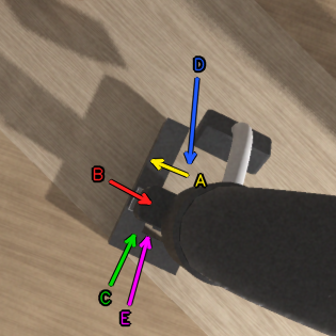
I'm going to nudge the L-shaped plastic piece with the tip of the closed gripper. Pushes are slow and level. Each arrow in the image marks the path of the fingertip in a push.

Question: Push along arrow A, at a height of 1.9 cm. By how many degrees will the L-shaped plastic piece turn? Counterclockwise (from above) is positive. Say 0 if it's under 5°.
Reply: 21
